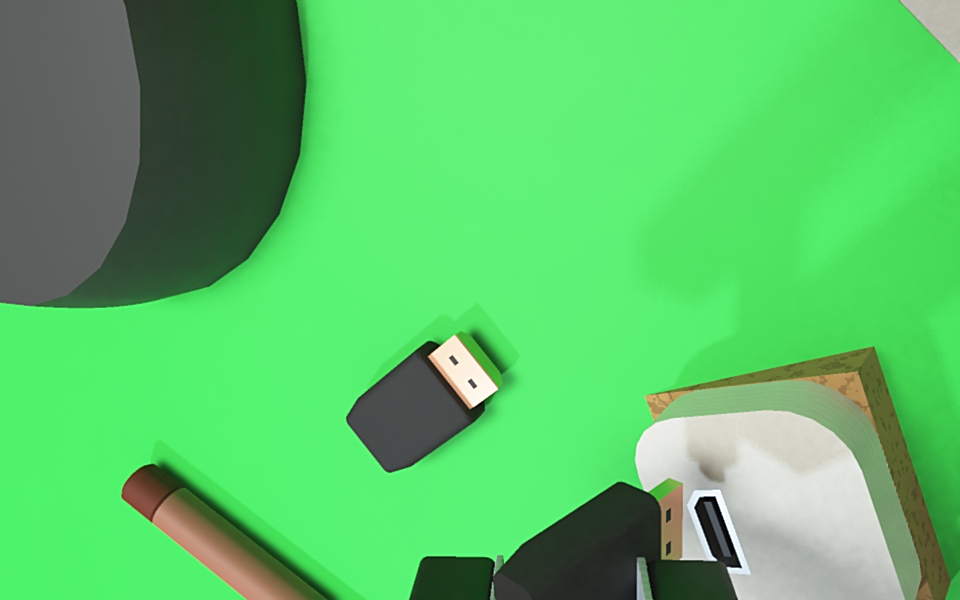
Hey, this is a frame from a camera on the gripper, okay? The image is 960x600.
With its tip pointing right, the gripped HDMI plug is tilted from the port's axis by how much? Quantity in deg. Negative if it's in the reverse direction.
+11

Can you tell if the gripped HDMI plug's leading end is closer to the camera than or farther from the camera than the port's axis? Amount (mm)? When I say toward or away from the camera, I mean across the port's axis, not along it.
closer, 8.1 mm

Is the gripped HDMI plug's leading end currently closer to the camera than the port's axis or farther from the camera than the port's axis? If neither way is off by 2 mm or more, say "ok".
closer

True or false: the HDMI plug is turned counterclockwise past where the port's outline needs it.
False

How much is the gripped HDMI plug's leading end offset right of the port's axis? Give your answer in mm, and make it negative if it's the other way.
-7.3
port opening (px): x=716, y=532
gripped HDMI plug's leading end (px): x=671, y=515
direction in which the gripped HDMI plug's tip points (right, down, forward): [0.73, -0.25, 0.63]

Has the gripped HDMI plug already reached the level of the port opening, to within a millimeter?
no
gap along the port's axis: 11.8 mm
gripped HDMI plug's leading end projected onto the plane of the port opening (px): x=699, y=477
